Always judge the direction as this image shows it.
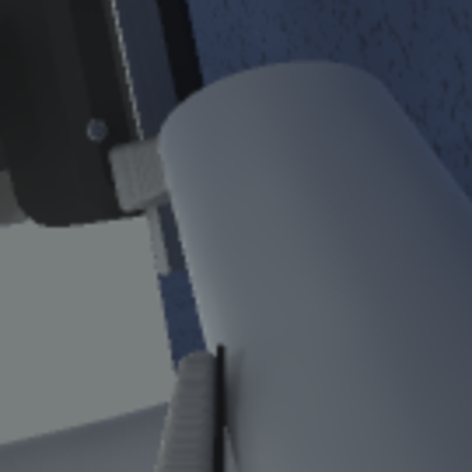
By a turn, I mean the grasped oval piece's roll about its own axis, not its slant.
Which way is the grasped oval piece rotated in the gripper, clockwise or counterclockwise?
Counterclockwise
